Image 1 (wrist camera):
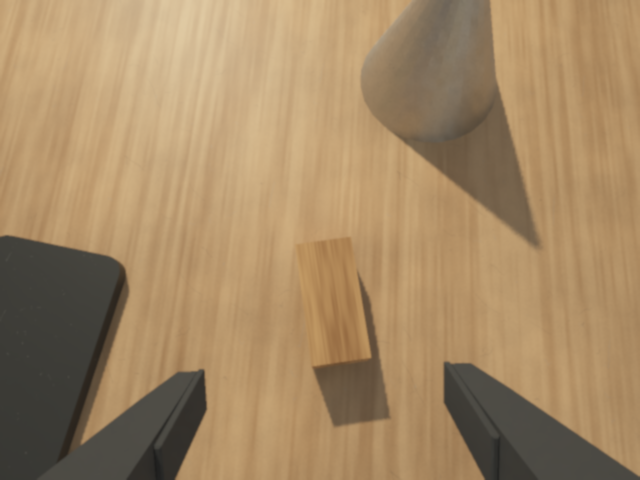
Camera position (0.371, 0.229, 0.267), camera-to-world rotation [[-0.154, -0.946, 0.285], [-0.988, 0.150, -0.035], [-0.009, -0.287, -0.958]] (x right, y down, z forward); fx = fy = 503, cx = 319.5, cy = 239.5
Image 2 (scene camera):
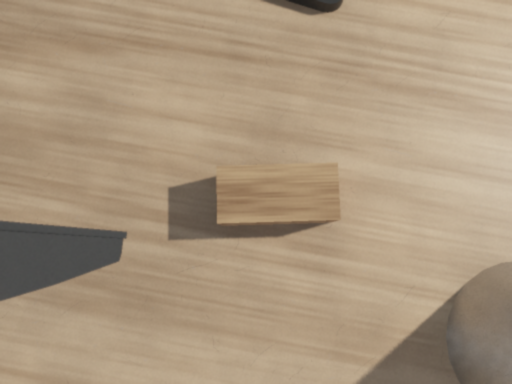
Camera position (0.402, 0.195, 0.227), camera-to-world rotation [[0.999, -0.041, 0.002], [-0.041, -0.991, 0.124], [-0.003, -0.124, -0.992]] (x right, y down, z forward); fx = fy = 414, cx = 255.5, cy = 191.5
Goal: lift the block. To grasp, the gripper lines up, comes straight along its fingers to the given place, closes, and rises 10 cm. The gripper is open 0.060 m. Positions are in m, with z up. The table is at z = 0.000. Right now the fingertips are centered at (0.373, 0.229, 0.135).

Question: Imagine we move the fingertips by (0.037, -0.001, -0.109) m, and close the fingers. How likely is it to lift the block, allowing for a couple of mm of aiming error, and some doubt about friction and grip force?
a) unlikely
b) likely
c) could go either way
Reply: b

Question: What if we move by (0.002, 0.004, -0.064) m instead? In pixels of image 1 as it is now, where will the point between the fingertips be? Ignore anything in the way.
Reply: (313, 383)

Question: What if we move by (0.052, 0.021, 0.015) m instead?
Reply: (209, 185)

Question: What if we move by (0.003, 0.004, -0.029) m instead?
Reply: (309, 377)

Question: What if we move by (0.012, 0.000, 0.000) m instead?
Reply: (317, 337)

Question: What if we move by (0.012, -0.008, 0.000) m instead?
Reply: (346, 333)

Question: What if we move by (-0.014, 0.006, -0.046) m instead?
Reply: (313, 431)

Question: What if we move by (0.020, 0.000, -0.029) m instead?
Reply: (315, 323)
